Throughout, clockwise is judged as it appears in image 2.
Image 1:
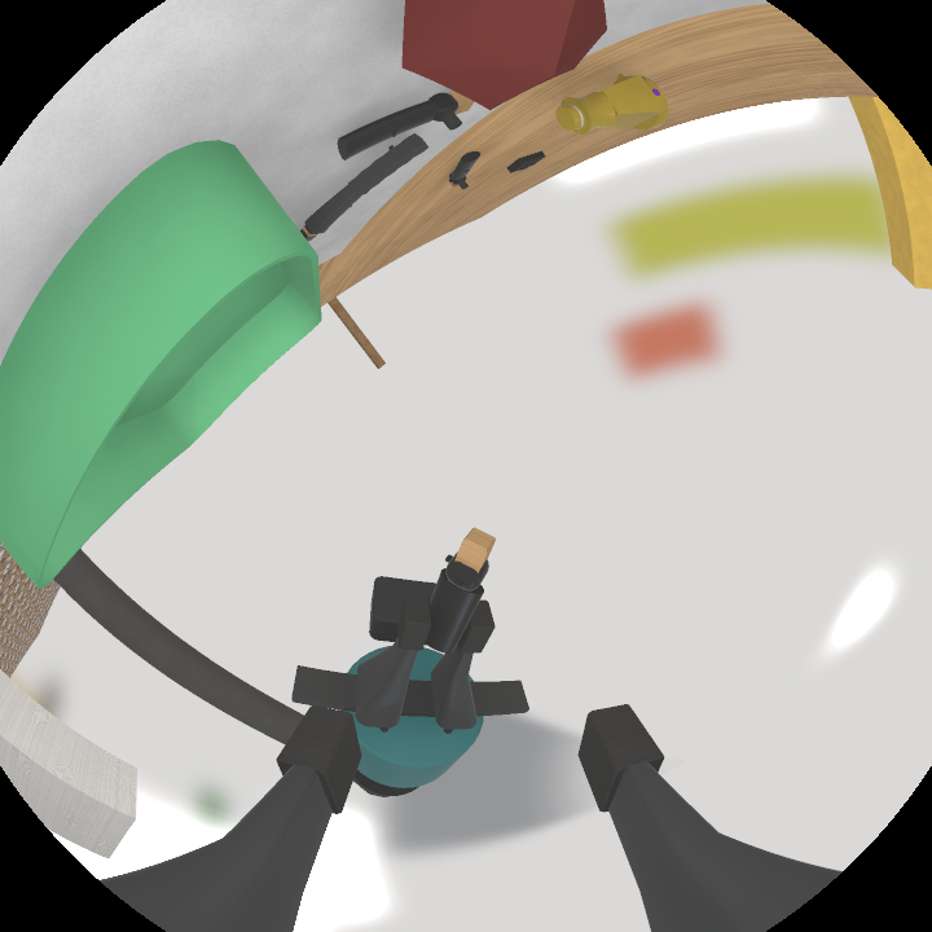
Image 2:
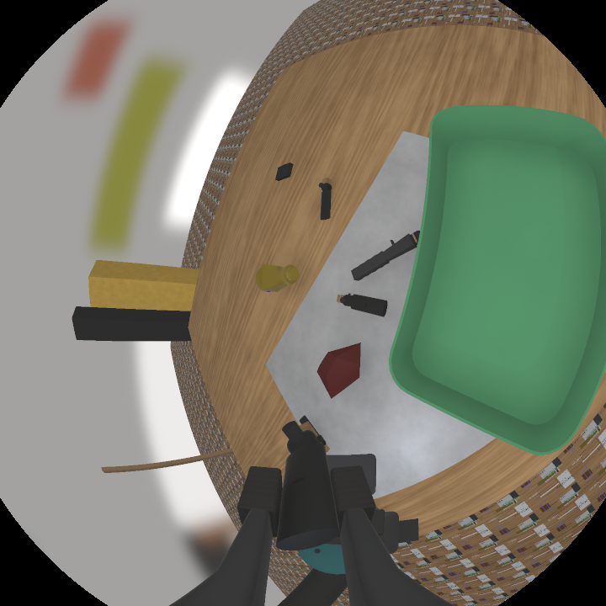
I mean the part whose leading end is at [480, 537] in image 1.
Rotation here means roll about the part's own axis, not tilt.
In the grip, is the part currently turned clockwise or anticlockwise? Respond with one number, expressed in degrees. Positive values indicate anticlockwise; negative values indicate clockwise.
+32

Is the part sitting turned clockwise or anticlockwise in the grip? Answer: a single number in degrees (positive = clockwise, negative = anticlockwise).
-32
